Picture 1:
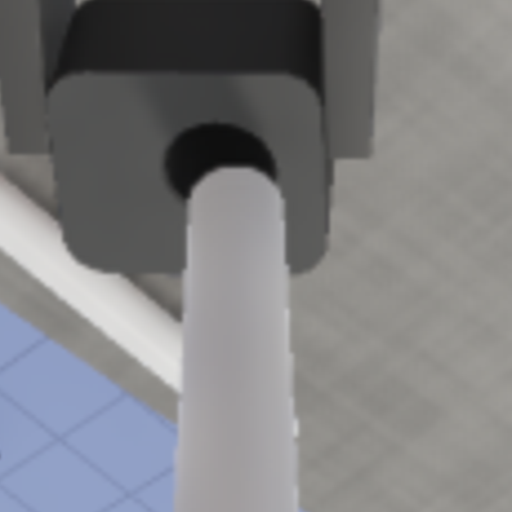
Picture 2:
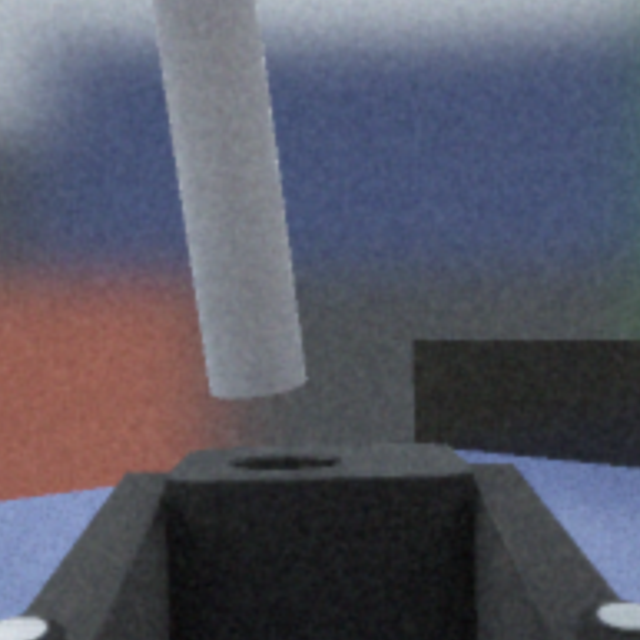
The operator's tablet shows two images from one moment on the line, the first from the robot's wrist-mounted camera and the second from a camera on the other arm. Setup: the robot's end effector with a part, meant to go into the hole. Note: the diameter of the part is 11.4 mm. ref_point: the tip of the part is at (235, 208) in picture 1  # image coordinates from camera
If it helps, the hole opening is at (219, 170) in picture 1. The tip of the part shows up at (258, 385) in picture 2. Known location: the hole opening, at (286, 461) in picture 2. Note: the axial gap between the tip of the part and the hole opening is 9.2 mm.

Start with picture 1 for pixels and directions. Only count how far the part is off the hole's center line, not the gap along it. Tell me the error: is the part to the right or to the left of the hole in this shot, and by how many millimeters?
To the right, 2.8 millimeters

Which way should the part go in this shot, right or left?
It should go left.

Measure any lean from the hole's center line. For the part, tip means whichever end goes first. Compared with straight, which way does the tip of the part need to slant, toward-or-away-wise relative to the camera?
Toward the camera

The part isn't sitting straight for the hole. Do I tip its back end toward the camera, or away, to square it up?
Away

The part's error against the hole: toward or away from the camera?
Toward

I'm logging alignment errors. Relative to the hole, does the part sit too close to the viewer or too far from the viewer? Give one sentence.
It sits too close to the viewer.

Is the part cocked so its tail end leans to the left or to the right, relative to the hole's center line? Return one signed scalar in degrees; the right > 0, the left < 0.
3.8

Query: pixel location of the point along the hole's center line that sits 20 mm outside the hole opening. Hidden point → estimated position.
(201, 268)

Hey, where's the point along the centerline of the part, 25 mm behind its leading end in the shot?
(235, 309)

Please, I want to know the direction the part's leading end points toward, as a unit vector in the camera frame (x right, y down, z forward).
[0.00, -0.39, 0.92]

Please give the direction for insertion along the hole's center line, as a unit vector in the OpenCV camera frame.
[0.09, -0.54, 0.83]

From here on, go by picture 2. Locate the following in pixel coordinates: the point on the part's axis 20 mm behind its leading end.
(234, 215)

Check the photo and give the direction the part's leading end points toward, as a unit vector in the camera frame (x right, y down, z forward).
[0.12, 0.97, 0.23]

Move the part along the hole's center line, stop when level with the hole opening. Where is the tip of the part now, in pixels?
(260, 463)

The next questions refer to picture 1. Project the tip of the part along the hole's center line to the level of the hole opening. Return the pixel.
(242, 165)

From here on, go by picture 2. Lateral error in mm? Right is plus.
-3.1 mm

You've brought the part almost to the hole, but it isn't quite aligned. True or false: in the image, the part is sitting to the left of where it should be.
True
